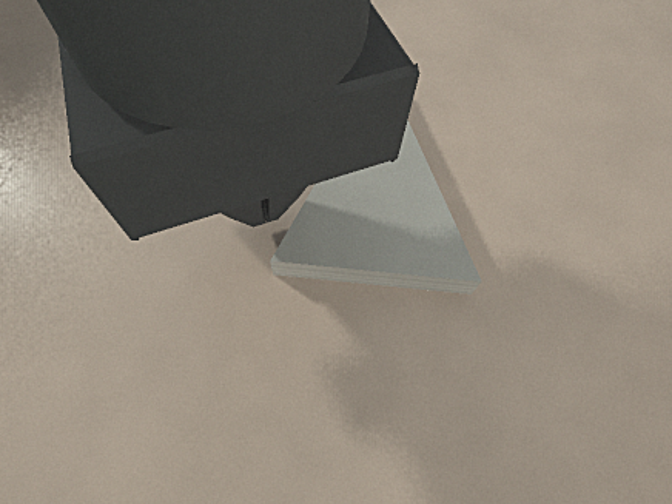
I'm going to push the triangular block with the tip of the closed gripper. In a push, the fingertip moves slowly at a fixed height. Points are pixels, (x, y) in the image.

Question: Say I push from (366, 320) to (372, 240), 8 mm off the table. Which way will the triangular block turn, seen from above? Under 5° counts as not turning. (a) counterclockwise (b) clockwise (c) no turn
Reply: c
